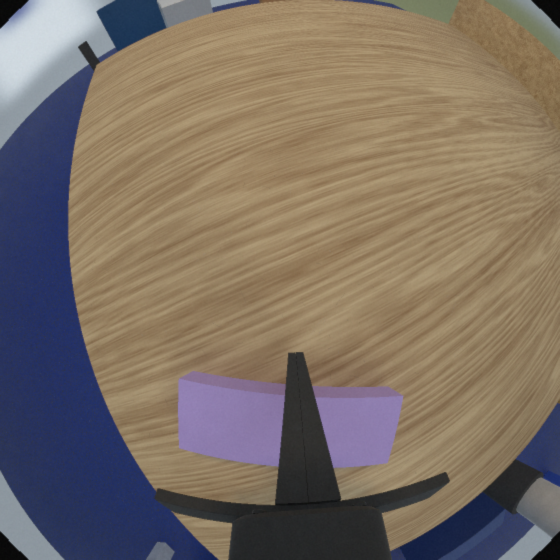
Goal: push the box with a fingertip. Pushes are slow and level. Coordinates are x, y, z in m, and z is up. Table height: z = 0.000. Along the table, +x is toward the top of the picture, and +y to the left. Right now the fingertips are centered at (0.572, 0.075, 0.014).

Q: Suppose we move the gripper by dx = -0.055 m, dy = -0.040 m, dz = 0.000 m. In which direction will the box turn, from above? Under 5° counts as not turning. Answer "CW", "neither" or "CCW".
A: CW
